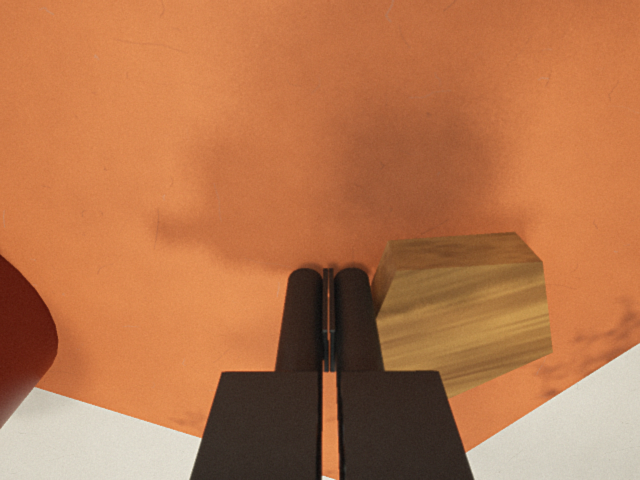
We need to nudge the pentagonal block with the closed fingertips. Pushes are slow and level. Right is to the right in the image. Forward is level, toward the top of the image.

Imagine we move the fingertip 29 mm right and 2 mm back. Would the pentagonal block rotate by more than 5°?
Yes.
